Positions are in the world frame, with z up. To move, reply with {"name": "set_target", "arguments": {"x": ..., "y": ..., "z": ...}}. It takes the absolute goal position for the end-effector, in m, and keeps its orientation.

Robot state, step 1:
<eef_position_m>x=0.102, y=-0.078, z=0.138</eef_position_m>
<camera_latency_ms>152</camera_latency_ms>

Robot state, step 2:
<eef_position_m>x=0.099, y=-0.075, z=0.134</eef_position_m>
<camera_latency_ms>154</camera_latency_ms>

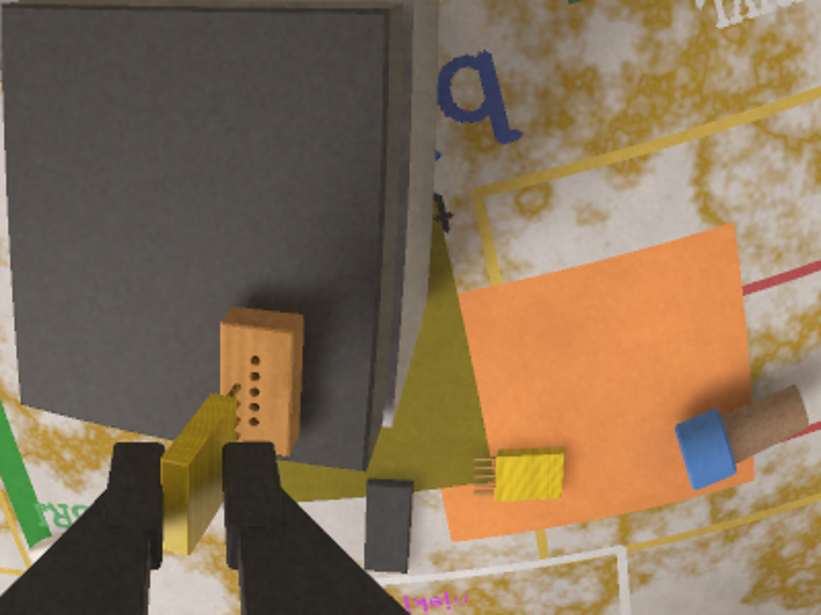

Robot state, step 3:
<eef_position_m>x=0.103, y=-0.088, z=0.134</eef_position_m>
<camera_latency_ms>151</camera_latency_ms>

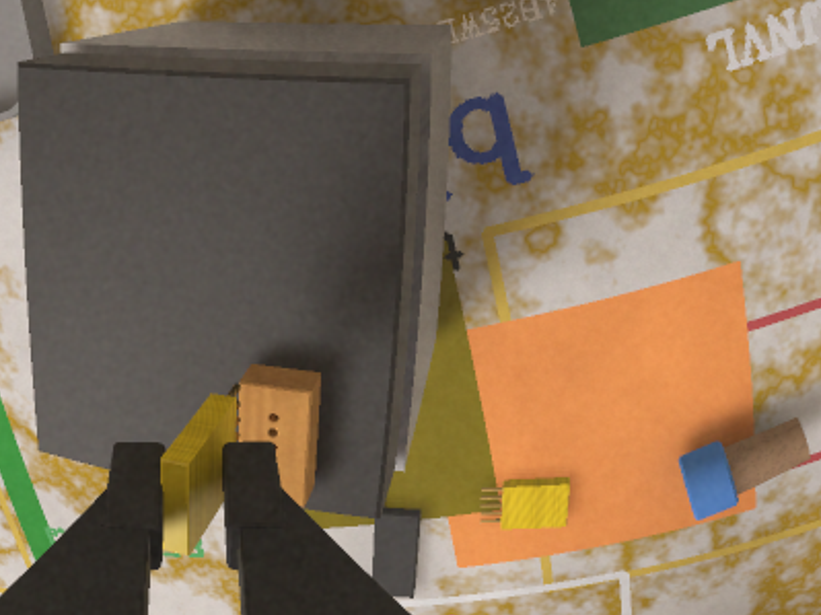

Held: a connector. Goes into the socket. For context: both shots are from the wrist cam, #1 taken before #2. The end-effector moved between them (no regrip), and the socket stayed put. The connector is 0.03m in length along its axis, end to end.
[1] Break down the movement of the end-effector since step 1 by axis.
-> x=0.001, y=-0.010, z=-0.004
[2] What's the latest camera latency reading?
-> 151 ms
